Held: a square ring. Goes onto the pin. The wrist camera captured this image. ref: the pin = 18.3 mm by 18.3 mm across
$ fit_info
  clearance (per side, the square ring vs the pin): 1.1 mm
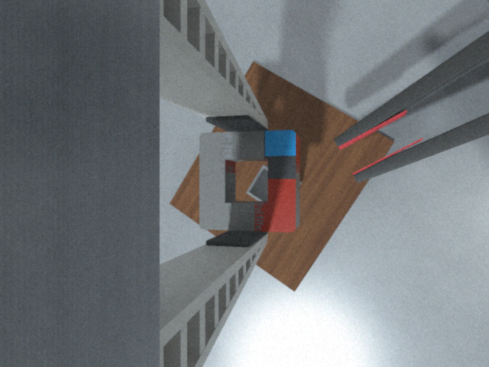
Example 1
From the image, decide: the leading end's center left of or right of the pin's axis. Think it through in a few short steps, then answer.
Leading end at (255, 181), pin at (267, 187)
Gap along the axis ≈ 9.9 mm
Pushed straight on, it lands at (258, 181)
Its miss has a component of 9.0 px left
Scale that way ≈ 1.81 px/mm
Offset = 9.0 / 1.81 = 5.0 mm
Answer: left
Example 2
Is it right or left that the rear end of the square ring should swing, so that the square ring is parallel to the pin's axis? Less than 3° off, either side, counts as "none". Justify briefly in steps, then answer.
Leading end at (255, 181)
10 mm back along its center line: (250, 181)
If it were straight, that would be at (250, 181)
The difference has a component of 0.0 px left
At about 1.98 px/mm, that's 0.0 / 1.98 = 0.0 mm
Its rear end leans asin(0.0 / 10) = 0° that way
Answer: none
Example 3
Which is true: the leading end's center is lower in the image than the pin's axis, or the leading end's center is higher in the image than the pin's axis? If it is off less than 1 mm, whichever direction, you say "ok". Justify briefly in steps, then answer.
Leading end at (255, 181), pin at (267, 187)
Gap along the axis ≈ 9.9 mm
Pushed straight on, it lands at (258, 181)
Its miss has a component of 6.6 px up in the image
Scale that way ≈ 1.85 px/mm
Offset = 6.6 / 1.85 = 3.6 mm
Answer: higher
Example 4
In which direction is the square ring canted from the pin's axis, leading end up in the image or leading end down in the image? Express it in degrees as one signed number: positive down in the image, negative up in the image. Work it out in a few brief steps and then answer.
Leading end at (255, 181)
10 mm back along its center line: (250, 181)
If it were straight, that would be at (250, 181)
The difference has a component of 0.0 px down in the image
At about 2.04 px/mm, that's 0.0 / 2.04 = 0.0 mm
Its rear end leans asin(0.0 / 10) = 0° that way
Answer: 0
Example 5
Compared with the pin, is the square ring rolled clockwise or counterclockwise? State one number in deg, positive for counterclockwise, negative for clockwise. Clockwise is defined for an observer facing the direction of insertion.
32
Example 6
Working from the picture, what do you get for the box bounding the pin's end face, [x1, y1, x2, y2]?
[248, 168, 287, 207]
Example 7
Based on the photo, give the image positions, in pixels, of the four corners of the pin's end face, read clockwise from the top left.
(263, 168), (287, 183), (272, 207), (248, 192)
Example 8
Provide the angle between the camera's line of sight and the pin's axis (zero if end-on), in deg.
11°
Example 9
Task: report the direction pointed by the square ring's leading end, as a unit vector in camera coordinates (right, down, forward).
[0.24, 0.00, 0.97]
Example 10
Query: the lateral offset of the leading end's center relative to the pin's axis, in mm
6.1 mm
